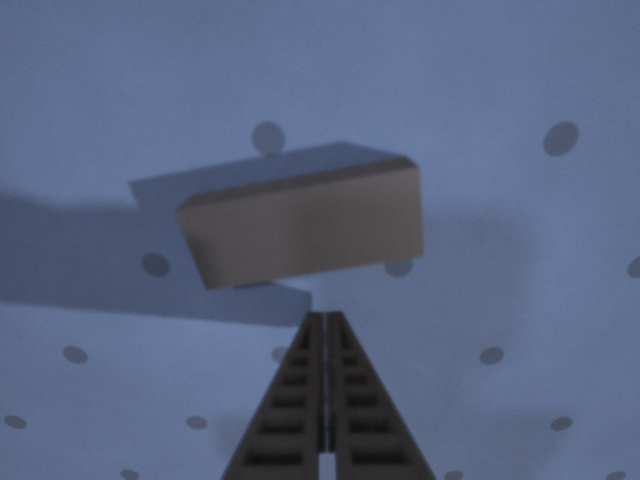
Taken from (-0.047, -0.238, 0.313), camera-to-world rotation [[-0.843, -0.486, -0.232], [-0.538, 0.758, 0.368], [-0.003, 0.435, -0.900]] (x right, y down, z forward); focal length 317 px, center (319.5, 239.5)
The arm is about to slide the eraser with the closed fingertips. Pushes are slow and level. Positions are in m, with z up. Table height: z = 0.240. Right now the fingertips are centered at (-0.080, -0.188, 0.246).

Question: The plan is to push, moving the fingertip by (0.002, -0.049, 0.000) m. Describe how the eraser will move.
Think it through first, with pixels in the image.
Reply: The push goes from (325, 329) to (440, 175).
In the image, it goes mostly up.
The center of mass is at (304, 224).
The push's line passes right of the center of mass.
Pushing up, right of the center of mass, turns it counterclockwise.
Answer: It slides, and turns counterclockwise by about 35° (seen from above).

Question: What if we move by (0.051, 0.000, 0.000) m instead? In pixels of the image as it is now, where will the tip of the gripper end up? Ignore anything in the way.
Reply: (142, 238)

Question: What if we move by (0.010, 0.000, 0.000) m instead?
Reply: (294, 314)
